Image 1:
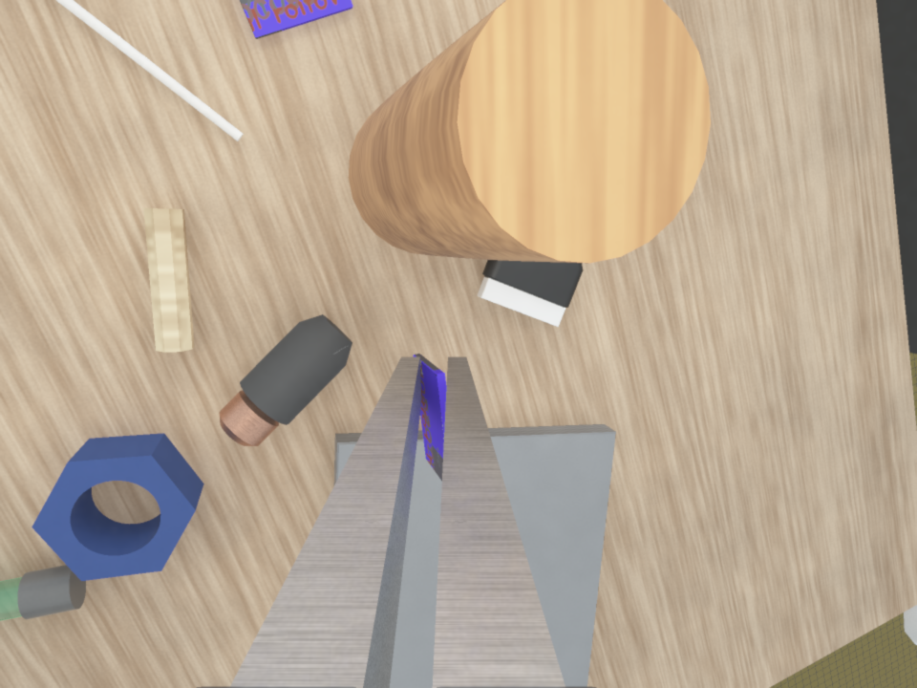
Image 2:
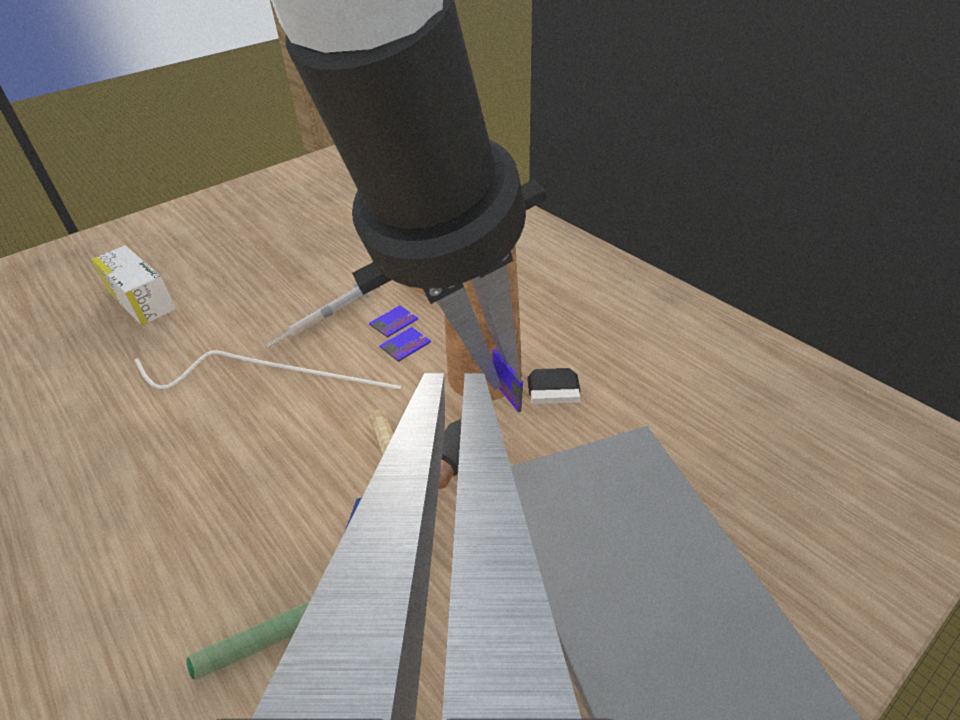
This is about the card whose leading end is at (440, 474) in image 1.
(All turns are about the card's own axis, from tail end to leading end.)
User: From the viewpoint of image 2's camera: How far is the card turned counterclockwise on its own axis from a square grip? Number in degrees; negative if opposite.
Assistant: -18
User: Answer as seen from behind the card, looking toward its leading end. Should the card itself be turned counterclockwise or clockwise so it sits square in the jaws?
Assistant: Clockwise
